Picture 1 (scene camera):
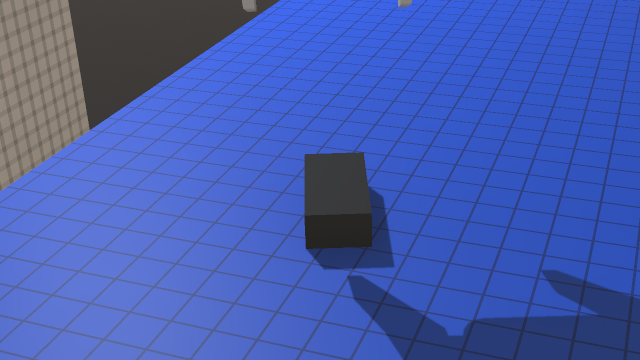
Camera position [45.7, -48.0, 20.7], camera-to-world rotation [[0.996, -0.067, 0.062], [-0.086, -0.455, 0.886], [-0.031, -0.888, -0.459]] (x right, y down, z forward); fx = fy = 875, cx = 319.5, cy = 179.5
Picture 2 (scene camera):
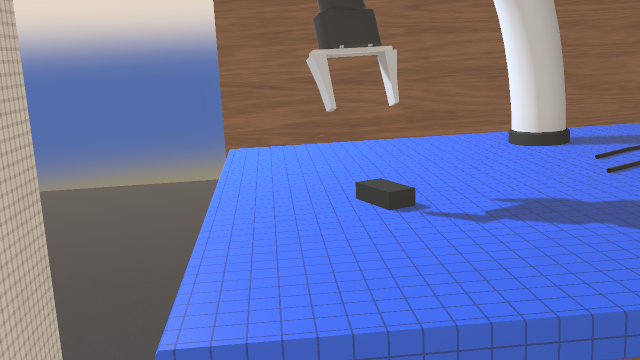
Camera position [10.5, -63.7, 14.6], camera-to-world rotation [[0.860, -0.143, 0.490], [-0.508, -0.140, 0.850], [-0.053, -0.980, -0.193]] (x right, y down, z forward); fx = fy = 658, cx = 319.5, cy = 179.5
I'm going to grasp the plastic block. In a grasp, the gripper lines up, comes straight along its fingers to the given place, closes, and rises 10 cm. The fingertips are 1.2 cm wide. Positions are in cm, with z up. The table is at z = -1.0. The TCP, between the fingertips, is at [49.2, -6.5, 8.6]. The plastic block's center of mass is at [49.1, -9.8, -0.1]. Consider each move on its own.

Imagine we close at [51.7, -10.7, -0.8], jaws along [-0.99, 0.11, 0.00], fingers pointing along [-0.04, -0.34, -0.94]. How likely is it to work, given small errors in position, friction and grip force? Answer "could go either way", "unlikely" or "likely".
unlikely

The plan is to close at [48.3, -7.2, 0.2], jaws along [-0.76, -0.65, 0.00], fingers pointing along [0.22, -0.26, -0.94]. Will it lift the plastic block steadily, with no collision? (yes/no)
no

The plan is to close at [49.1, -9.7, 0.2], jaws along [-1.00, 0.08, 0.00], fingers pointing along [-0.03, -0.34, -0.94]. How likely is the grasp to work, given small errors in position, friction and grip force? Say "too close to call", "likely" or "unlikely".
likely
